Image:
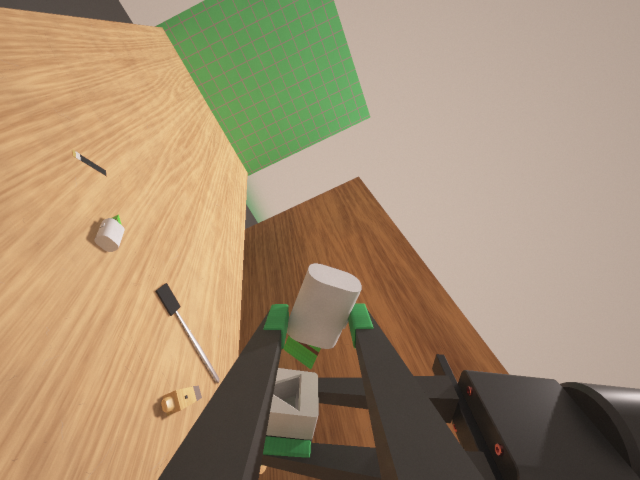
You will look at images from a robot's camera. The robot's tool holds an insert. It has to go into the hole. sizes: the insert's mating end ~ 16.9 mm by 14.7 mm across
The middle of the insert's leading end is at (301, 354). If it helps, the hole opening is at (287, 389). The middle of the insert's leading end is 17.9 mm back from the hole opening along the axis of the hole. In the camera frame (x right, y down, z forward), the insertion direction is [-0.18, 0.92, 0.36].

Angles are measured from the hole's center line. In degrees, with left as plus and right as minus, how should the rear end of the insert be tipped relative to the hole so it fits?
+9°
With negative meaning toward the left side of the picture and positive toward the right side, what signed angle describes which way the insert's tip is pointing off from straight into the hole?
-9°
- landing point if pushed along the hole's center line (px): (296, 382)
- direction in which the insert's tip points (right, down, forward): [-0.34, 0.87, 0.36]
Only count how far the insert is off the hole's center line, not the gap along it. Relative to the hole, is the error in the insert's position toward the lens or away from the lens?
Away from the lens
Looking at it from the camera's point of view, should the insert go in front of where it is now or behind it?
front
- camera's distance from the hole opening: 17.9 cm
